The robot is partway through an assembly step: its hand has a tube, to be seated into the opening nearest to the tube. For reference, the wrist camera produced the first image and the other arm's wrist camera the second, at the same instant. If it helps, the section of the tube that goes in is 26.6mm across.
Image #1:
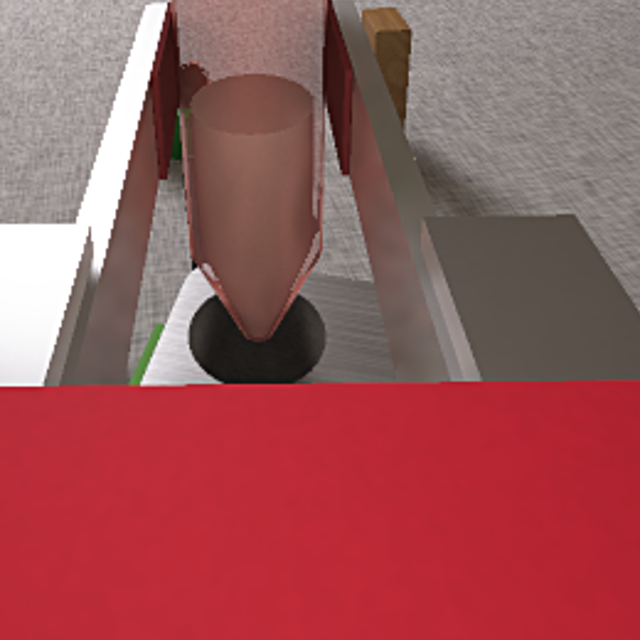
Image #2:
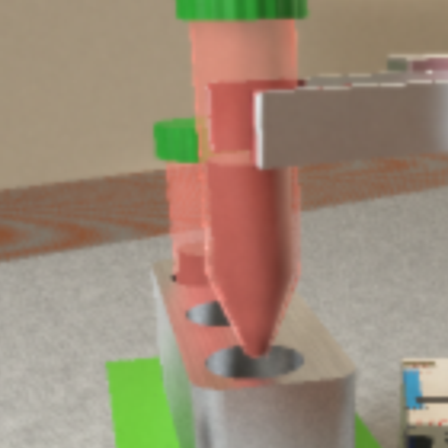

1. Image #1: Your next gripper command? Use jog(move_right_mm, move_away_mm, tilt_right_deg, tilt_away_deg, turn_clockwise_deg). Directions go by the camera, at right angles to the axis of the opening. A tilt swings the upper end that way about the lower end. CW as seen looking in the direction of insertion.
jog(-0.3, 1.1, 0, 0, 0)
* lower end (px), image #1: (258, 329)
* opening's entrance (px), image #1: (256, 332)
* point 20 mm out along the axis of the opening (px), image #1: (254, 260)
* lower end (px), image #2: (257, 353)
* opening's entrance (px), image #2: (254, 360)
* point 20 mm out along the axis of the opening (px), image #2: (251, 295)
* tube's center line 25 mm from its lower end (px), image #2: (253, 271)
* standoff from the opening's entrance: 2 mm
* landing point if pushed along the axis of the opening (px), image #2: (257, 359)
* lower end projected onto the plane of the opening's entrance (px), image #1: (258, 336)
